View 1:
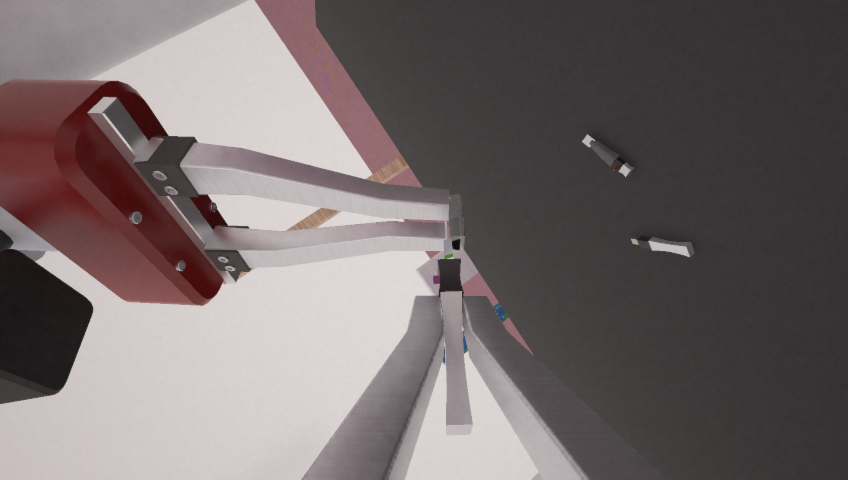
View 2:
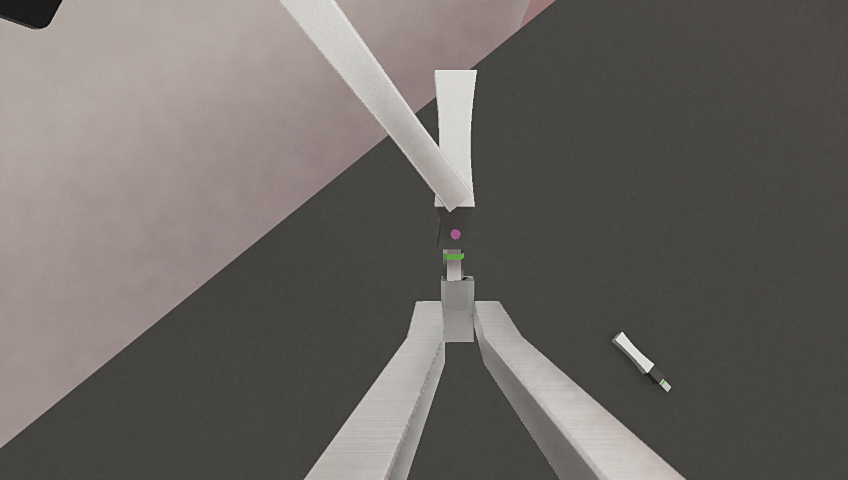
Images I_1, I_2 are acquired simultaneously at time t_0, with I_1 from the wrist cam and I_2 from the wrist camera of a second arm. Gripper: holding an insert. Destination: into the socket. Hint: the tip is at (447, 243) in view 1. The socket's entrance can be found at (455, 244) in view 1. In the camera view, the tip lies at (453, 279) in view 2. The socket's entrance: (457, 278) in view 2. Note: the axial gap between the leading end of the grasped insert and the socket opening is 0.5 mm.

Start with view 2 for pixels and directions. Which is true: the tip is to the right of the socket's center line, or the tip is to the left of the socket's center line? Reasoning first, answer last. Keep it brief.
Tip at (453, 279), socket at (457, 278)
Gap along the axis ≈ 0.5 mm
Pushed straight in, it lands at (453, 280)
Its miss has a component of 4.0 px left
Scale that way ≈ 2.67 px/mm
Offset = 4.0 / 2.67 = 1.5 mm
Answer: left

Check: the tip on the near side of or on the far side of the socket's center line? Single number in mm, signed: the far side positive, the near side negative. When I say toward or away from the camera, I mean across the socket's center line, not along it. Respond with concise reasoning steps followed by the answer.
View 2: tip at (453, 279), socket at (457, 278)
View 1: tip at (447, 243), socket at (455, 244)
Let g be the gap along the axis, d the offset away from view 2's camera, and s the offset to the right in view 2
s ≈ -1.5 mm
In view 2 it looks -0.4 mm out along the axis: 0.97 g + 0.25 d = -0.4
In view 1 it looks -3.3 mm across the axis (right is positive): 0.99 d - 0.16 s = -3.3
Solving: g = 0.5 mm, d = -3.6 mm
Answer: -3.6
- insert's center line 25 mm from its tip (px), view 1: (450, 295)
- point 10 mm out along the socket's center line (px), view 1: (456, 264)
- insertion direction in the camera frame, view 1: [-0.02, -0.79, 0.61]
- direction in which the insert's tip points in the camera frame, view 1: [-0.02, -0.79, 0.61]
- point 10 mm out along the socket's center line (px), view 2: (457, 252)
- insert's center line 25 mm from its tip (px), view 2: (453, 212)
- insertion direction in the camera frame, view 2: [0.00, 0.99, 0.16]
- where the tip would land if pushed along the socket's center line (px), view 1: (447, 242)

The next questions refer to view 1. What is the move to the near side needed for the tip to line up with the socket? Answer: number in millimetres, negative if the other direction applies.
-2.0

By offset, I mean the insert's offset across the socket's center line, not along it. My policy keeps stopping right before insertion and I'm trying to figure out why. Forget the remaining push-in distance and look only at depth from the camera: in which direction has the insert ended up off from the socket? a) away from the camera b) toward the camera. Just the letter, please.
b
